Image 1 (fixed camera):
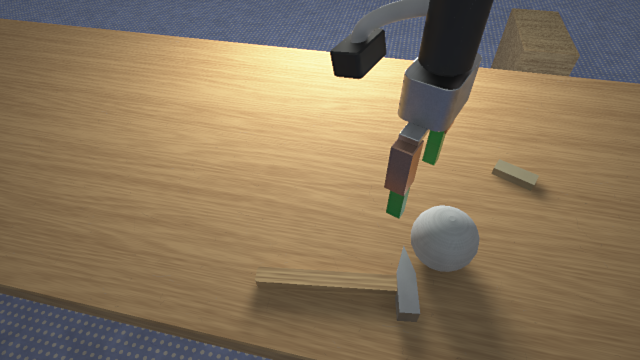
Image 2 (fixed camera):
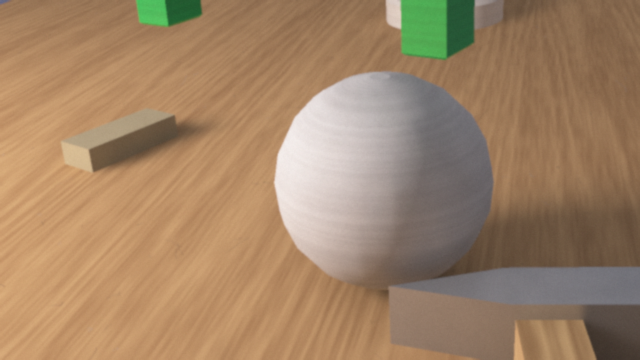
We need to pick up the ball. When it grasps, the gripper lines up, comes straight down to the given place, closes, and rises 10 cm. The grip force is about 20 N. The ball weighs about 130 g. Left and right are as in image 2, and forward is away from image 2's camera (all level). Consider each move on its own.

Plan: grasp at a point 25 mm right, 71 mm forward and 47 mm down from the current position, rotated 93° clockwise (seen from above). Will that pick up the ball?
No.

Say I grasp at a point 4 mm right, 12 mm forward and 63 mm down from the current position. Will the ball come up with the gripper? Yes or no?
No
